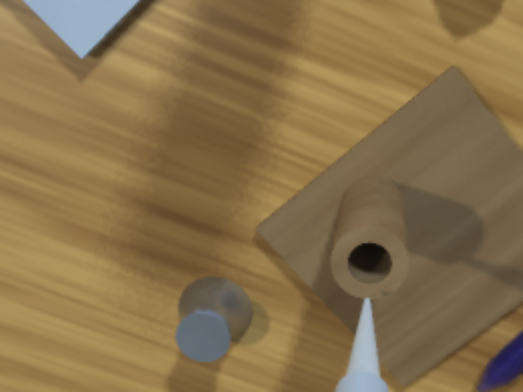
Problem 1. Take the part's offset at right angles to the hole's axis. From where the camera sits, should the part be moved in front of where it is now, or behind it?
in front
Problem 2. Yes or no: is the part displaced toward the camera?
No
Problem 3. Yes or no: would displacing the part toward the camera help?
Yes
